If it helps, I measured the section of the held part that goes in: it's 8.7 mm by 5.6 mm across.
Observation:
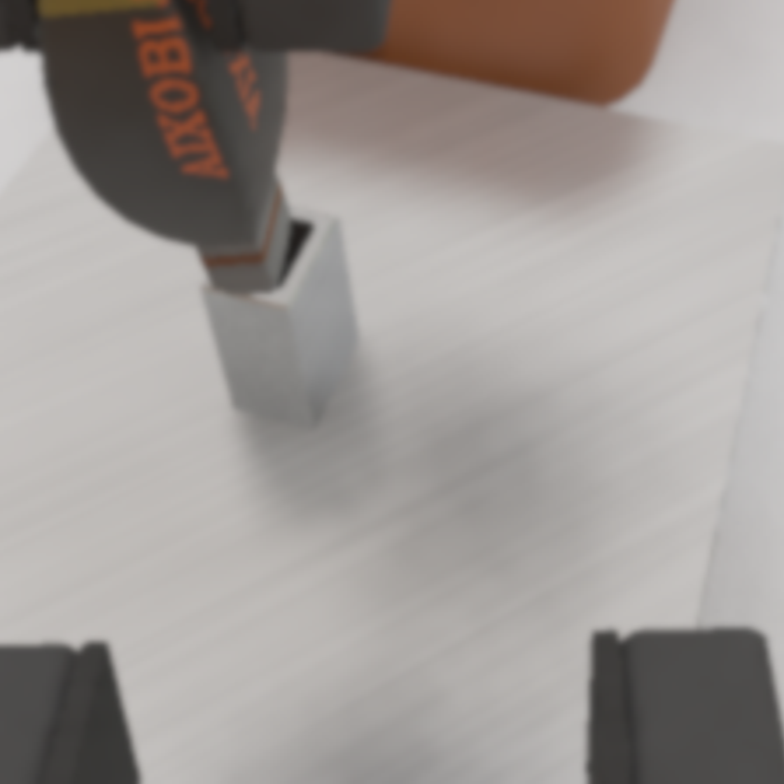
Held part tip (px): (259, 266)
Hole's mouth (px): (271, 250)
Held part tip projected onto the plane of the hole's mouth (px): (296, 429)
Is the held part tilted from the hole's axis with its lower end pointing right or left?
Right
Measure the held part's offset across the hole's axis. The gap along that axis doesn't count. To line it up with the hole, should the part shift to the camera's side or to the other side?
the other side
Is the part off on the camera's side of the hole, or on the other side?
the camera's side
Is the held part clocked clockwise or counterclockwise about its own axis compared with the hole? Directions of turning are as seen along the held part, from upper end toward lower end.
Counterclockwise
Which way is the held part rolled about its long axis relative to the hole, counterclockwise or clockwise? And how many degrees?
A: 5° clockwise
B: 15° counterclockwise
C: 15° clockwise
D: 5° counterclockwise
B
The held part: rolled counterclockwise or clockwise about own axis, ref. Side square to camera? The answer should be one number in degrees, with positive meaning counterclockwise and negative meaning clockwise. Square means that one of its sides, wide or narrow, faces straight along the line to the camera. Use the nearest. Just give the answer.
-27
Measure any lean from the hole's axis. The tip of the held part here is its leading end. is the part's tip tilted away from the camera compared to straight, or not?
no
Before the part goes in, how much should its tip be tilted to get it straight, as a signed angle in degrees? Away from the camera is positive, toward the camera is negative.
+4°
